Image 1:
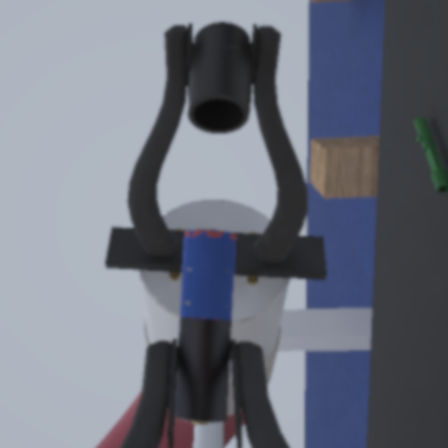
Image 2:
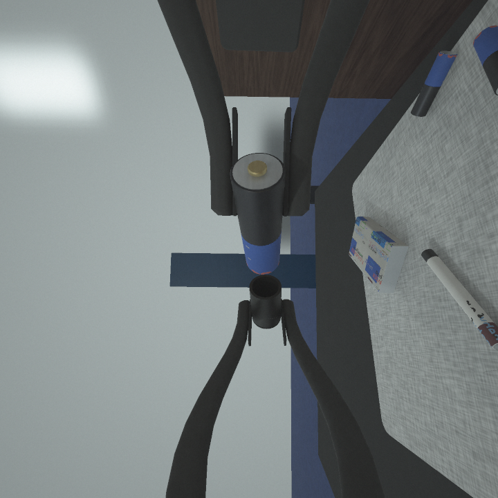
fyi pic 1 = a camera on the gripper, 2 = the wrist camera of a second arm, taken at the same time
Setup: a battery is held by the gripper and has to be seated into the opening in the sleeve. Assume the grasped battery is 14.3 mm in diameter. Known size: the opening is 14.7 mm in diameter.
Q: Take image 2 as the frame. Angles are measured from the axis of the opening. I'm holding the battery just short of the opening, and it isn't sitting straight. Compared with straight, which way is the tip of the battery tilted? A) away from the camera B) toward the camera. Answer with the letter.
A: A

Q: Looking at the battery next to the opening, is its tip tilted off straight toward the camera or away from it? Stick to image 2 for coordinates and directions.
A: Its tip is tilted off away from the camera.

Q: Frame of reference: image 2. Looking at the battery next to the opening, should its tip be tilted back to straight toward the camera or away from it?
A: Its tip should be tilted back toward the camera.

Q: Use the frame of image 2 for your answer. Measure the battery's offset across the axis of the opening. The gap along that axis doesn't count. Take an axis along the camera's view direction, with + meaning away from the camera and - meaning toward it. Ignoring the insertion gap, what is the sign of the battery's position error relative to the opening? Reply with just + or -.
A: -

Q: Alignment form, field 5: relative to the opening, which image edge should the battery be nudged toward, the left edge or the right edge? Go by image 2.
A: Right edge

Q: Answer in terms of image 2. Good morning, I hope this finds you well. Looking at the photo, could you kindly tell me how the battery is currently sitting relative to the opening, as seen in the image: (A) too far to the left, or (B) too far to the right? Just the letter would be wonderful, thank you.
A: A
